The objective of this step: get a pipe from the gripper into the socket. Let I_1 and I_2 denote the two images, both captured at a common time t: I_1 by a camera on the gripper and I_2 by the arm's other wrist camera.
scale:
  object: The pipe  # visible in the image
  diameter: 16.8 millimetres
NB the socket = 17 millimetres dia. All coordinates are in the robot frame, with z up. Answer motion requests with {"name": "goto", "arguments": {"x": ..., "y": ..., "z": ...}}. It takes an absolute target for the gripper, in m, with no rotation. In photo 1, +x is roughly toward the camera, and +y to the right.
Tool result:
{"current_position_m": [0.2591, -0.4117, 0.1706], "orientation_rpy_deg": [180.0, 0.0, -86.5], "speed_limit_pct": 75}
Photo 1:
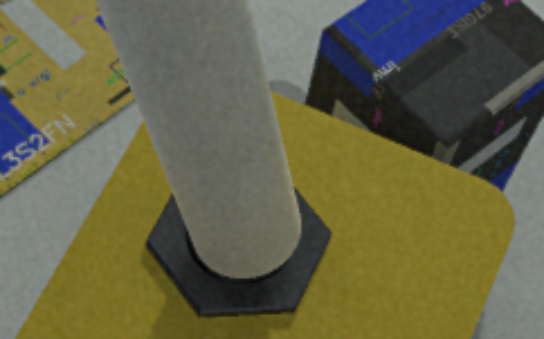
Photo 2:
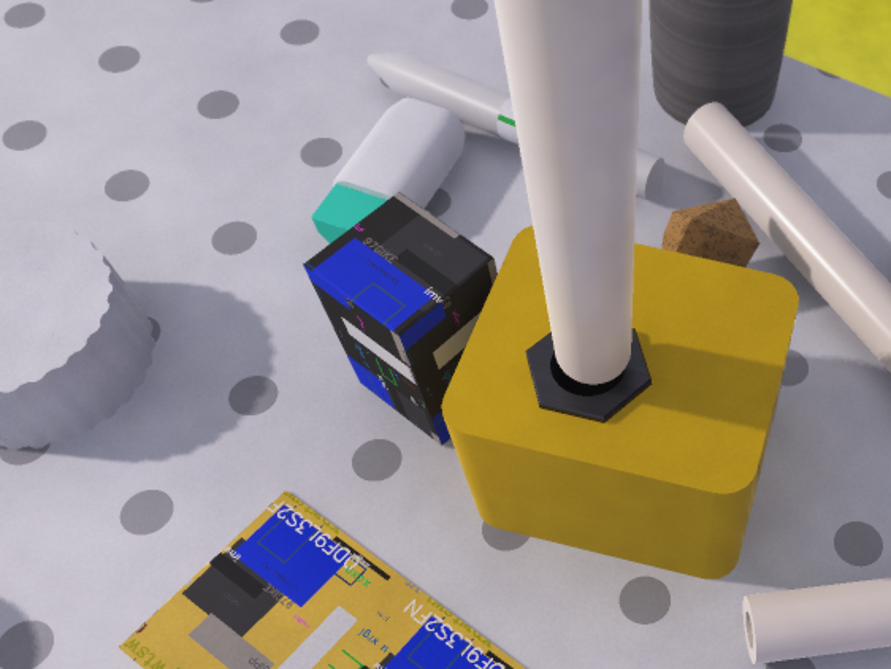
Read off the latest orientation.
[180.0, 0.0, -86.5]
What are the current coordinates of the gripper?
[0.2591, -0.4117, 0.1706]
